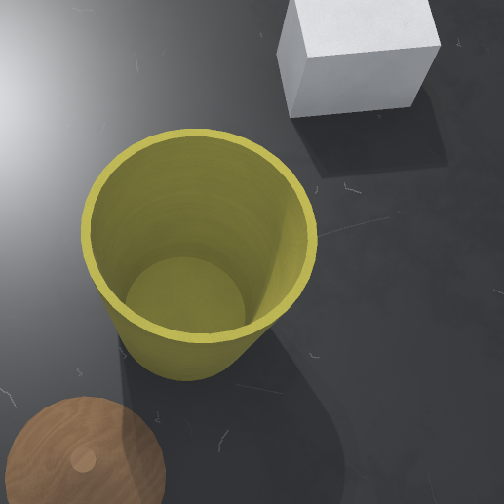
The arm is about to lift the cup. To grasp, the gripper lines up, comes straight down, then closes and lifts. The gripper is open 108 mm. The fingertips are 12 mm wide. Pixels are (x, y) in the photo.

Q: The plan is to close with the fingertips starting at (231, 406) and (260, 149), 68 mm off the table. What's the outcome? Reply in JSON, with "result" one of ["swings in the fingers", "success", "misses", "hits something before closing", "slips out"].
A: {"result": "success"}
